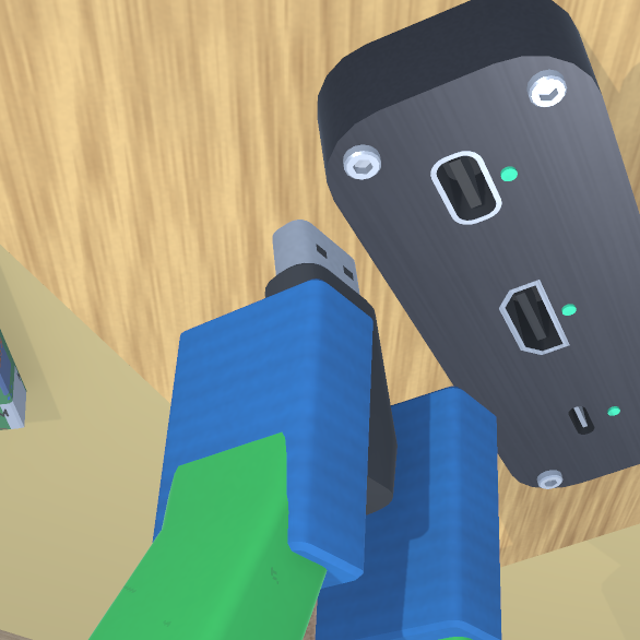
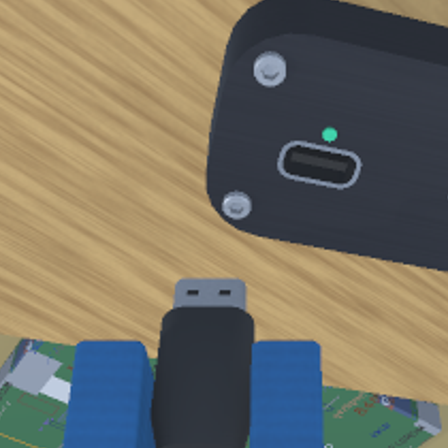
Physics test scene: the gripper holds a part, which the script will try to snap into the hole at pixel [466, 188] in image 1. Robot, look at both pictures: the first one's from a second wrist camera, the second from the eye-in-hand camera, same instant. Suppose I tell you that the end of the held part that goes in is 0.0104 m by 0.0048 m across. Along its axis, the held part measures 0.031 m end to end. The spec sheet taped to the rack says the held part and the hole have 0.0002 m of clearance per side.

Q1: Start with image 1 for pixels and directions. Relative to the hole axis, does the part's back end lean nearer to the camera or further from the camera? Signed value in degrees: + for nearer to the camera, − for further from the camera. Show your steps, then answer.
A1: Tip at x=314, y=249
10 mm back along its center line: x=323, y=320
If it were straight, that would be at x=323, y=320
The difference has a component of 0.0 px further from the camera
At about 6.37 px/mm, that's 0.0 / 6.37 = 0.0 mm
Its back end leans asin(0.0 / 10) = 0° that way
So: 0
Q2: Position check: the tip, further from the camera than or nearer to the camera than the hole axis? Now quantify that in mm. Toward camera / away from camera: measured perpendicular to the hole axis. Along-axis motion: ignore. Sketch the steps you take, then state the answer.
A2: Image 1: tip at x=314, y=249, hole at x=466, y=188
Image 2: tip at x=211, y=289, hole at x=319, y=165
Let g be the gap along the axis, d the offset away from image 1's camera, and s the offset to the right in image 1
s ≈ -18.3 mm
In image 1 it looks 2.1 mm out along the axis: 0.71 g + 0.71 d + 0.07 s = 2.1
In image 2 it looks -16.8 mm across the axis (right is positive): 0.84 d + 0.54 s = -16.8
Solving: g = 13.0 mm, d = -8.2 mm
So: nearer, 8.2 mm
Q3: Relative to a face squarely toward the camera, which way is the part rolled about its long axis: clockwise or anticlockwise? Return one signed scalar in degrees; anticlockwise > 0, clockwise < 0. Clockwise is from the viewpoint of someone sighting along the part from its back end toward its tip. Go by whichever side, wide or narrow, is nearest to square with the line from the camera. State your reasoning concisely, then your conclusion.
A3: Across its tip, its midline runs from x=297, y=260 to x=331, y=238
Square to the camera, that would run from x=292, y=252 to x=336, y=247
So it's rolled about 34° anticlockwise
So: +34
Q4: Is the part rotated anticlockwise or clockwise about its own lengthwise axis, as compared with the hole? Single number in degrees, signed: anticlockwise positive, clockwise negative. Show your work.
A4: Across its tip, its midline runs from x=297, y=260 to x=331, y=238
Matched to the hole, that would run from x=294, y=257 to x=334, y=241
So it's rolled about 13° anticlockwise
So: +13
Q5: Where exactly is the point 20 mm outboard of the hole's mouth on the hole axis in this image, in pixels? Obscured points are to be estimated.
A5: x=498, y=315
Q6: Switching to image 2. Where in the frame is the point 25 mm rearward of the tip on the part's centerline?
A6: x=201, y=422
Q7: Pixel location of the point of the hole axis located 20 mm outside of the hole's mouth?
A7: x=324, y=255
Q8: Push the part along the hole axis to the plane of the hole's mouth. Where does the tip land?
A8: x=215, y=232
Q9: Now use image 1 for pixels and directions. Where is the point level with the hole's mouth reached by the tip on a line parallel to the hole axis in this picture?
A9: x=303, y=166
